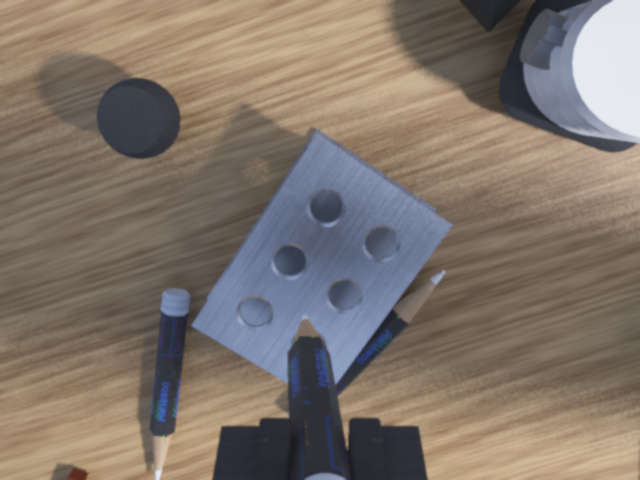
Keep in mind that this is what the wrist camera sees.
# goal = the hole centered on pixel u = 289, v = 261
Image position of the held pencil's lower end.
(304, 315)
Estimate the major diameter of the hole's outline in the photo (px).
32
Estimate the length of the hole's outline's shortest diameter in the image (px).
31
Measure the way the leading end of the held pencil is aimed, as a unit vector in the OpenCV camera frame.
[-0.06, -0.25, 0.97]
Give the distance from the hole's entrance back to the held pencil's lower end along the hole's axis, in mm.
34.4
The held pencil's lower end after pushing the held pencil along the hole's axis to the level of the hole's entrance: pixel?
(307, 280)
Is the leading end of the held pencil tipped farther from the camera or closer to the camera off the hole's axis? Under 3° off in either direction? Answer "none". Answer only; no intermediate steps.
none
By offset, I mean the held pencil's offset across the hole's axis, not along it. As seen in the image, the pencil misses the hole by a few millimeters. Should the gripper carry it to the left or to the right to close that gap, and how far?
To the left, 6.9 mm
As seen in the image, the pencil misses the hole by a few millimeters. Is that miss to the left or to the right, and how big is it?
To the right, 6.9 mm
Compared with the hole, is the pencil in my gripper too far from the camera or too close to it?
It's too far from the camera.
